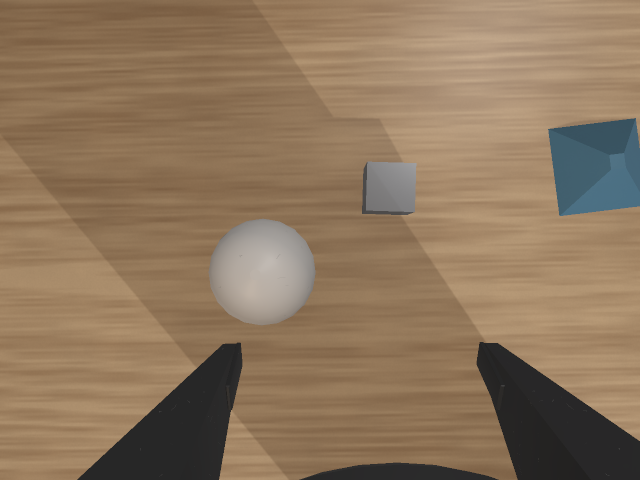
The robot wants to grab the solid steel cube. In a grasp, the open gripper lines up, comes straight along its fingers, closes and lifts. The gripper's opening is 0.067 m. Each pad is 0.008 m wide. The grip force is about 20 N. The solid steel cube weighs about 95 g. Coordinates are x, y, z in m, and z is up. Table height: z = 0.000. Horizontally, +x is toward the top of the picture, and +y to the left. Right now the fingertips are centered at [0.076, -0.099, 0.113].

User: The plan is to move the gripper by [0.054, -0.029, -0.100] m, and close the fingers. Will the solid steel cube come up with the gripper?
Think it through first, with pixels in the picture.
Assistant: Open fingertips: [335, 198] and [472, 198]
Their height above the table: 0.013 m
Way in: clear.
The fingers overlap it by 0.012 m from their tips.
Width at the pads: 0.023 m
Once gripped, the pads press on it head-on.
Weight: about 95 g
Center of mass: [387, 189]
The pads can hold that.
Answer: Yes.

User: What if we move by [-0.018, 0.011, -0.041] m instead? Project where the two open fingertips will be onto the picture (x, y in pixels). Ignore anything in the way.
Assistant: [229, 377] and [411, 376]

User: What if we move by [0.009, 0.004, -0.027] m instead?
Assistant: [242, 310] and [439, 309]
